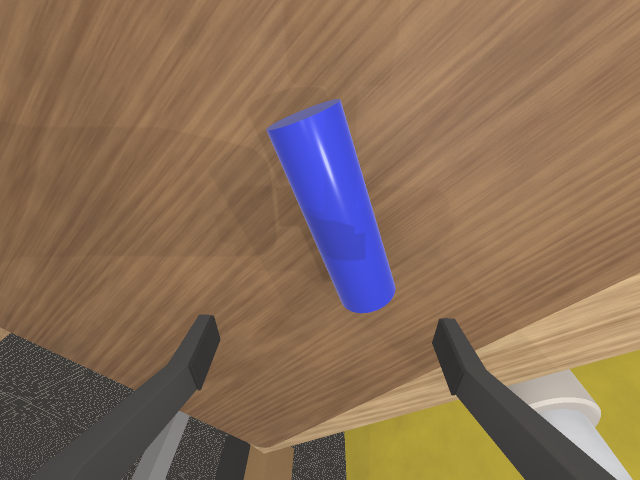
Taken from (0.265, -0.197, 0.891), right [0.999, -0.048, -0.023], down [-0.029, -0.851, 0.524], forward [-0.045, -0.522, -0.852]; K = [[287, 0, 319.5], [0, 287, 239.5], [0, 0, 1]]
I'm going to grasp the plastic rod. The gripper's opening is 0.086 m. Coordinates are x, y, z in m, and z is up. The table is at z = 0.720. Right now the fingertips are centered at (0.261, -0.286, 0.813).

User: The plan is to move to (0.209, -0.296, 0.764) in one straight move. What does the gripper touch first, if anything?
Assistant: Nothing
